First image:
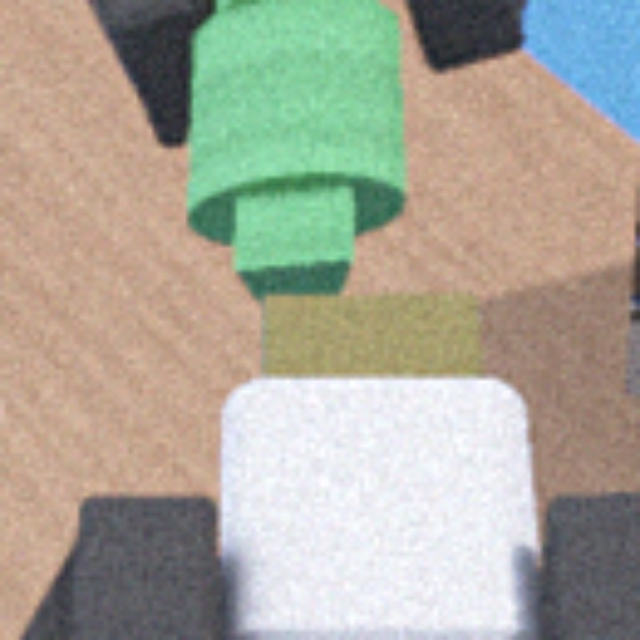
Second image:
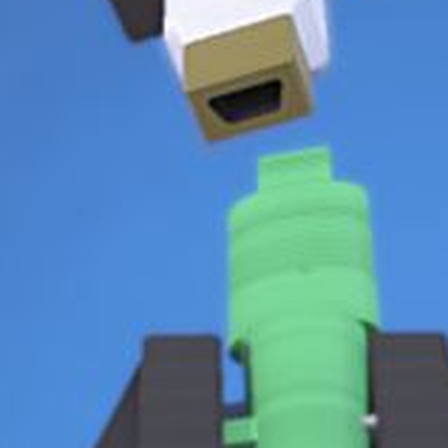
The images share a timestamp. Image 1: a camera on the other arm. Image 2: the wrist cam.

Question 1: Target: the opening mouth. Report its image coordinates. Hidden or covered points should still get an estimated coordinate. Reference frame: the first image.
(368, 344)
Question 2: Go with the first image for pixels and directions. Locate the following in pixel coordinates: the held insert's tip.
(296, 282)
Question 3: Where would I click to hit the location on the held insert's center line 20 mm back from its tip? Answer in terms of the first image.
(296, 36)
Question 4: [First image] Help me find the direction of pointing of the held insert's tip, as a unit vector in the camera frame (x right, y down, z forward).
[-0.01, 0.71, -0.70]
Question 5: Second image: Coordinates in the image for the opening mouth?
(248, 103)
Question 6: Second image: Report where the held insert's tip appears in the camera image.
(295, 163)
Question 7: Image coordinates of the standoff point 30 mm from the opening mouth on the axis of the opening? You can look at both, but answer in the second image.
(255, 364)
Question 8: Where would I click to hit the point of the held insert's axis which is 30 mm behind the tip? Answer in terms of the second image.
(308, 445)
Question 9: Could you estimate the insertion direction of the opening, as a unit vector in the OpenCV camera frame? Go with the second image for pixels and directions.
[-0.01, -0.70, 0.71]
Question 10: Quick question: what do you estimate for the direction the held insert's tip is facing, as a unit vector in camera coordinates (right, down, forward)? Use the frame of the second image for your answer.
[0.00, -0.70, 0.71]
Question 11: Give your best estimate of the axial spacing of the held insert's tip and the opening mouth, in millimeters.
6.8 mm
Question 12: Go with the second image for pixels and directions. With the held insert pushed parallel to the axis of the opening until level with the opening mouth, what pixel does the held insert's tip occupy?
(292, 111)
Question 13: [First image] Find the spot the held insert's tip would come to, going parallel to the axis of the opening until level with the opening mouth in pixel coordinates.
(297, 377)
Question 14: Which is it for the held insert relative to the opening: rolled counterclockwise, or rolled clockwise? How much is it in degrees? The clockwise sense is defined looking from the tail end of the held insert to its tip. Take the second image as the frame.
clockwise, 7°
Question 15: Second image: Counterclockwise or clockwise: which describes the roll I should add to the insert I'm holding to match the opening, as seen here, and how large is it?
Counterclockwise, 7°.
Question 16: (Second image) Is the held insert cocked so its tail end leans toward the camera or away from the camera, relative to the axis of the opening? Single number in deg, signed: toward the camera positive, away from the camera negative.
0
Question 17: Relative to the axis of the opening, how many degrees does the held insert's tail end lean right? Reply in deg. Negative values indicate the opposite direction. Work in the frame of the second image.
-1
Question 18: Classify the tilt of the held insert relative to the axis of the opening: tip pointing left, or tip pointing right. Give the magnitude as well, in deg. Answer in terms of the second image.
right, 1°
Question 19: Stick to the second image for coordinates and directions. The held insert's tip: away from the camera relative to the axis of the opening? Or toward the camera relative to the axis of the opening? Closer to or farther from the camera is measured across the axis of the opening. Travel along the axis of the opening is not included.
away
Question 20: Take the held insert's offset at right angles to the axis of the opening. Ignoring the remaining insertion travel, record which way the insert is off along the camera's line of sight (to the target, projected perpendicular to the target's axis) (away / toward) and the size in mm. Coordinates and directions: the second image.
Away, 0.9 mm
